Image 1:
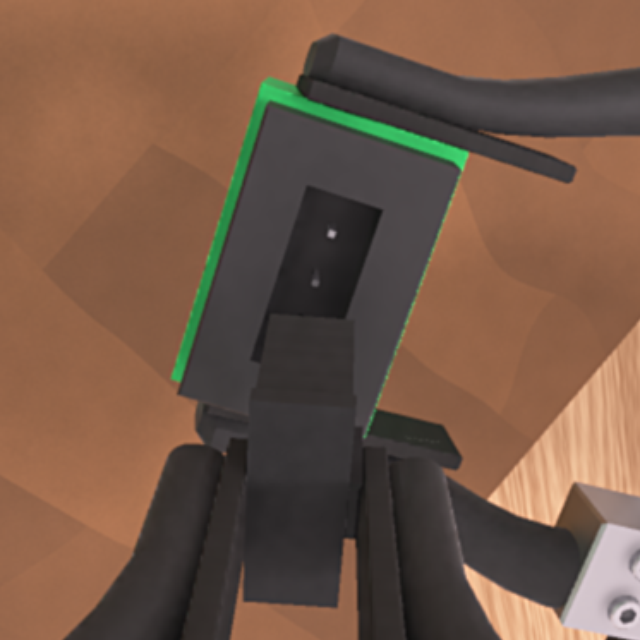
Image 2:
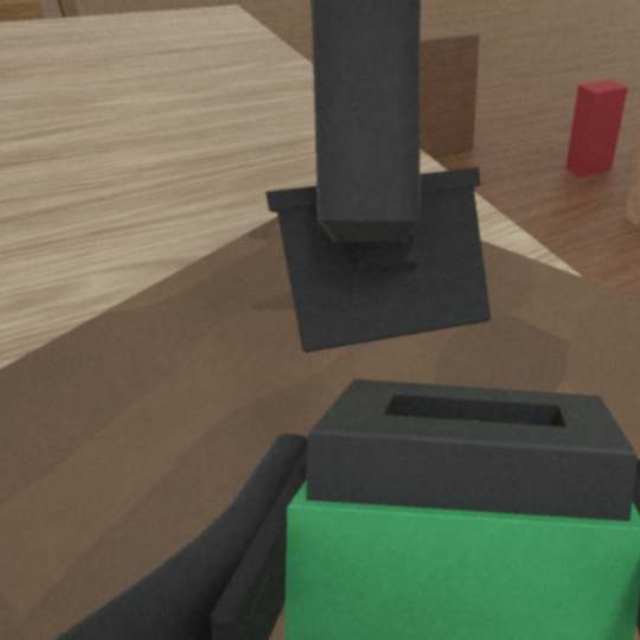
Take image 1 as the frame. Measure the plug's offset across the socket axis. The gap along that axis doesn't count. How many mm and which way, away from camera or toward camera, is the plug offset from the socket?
10 mm away from the camera.
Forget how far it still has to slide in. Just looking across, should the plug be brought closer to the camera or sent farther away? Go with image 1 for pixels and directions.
closer
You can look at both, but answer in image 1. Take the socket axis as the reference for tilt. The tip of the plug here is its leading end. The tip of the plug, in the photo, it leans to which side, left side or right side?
right
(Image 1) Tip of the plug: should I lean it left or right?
Left.
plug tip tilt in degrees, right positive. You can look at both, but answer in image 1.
2
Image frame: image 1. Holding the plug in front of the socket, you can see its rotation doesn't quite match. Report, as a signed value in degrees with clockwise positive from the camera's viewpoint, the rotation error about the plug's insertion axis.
-14 degrees
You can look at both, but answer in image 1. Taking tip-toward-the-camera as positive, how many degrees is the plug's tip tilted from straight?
11 degrees
